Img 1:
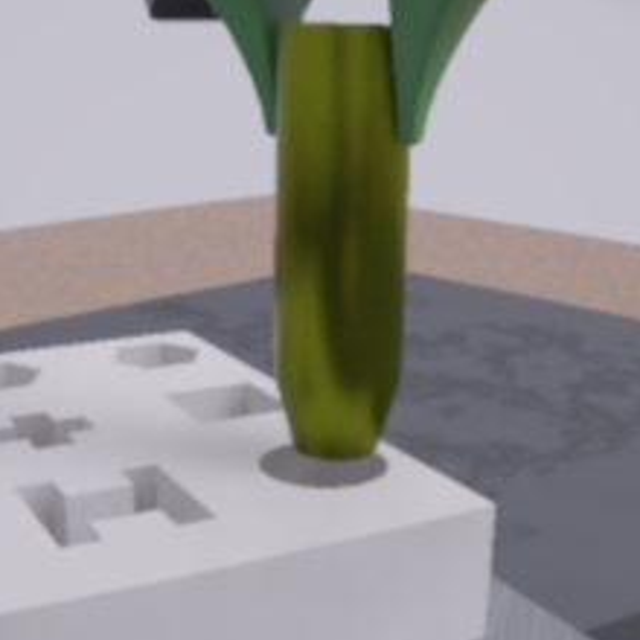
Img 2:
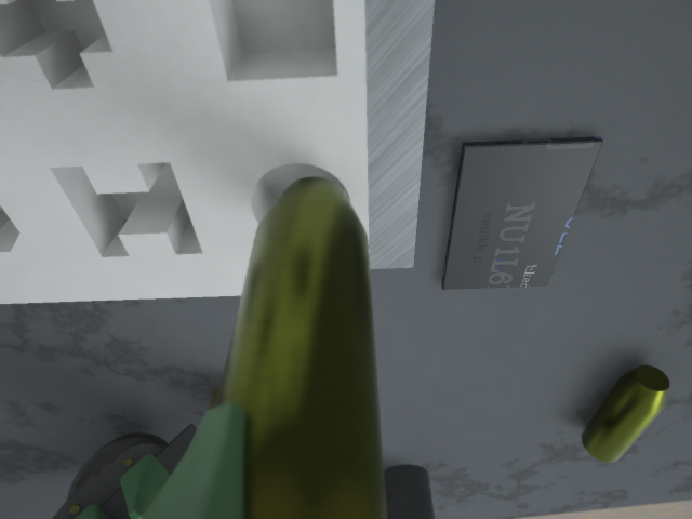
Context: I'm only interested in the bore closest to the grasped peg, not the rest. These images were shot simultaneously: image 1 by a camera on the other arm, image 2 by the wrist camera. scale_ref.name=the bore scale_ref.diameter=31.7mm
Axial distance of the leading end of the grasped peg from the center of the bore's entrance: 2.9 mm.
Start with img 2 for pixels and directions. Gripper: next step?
Move the grasped peg 4.2 mm to the left and 3.5 mm further from the camera. Then guide it straight in.
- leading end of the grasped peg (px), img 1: (335, 446)
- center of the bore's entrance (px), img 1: (323, 463)
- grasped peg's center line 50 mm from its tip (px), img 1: (340, 244)
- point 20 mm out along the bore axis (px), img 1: (325, 384)
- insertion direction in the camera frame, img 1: [-0.01, 0.96, 0.28]
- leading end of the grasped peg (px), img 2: (315, 205)
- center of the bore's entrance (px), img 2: (301, 207)
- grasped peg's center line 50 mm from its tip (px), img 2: (304, 336)
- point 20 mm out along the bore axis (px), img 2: (296, 249)
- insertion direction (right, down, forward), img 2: [0.00, -0.68, 0.73]
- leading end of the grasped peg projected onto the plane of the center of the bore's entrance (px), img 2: (315, 200)
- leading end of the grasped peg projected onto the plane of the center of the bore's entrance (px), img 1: (335, 457)
